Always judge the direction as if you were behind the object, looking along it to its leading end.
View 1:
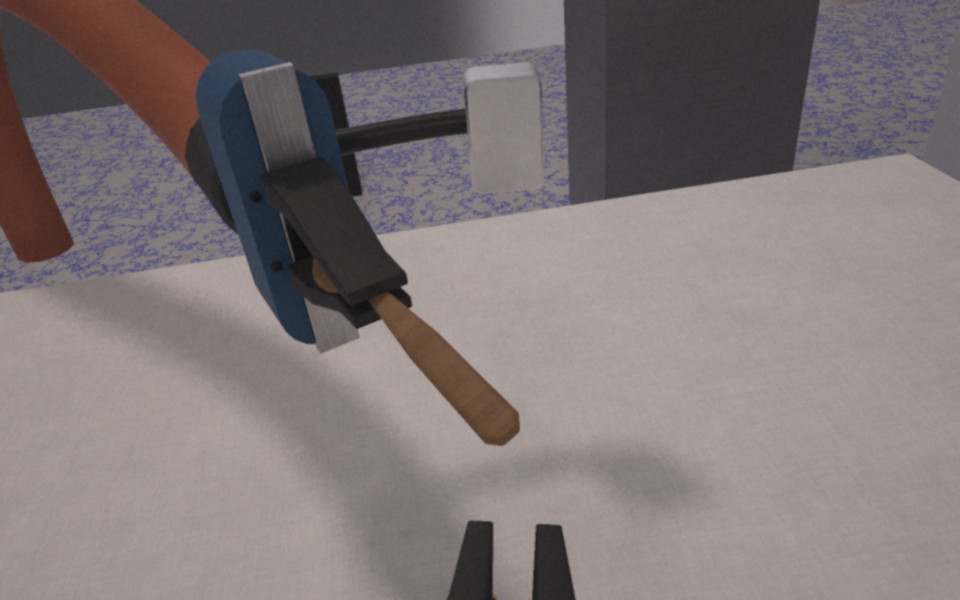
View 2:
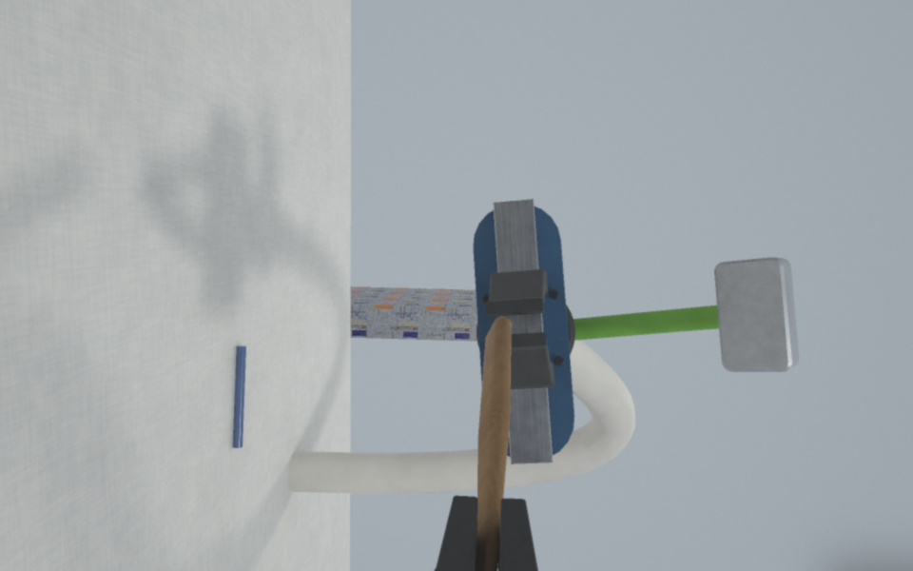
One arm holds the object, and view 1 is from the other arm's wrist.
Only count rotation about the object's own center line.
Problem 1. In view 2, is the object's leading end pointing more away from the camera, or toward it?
away
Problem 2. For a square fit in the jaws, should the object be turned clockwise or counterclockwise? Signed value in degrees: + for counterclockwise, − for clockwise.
22
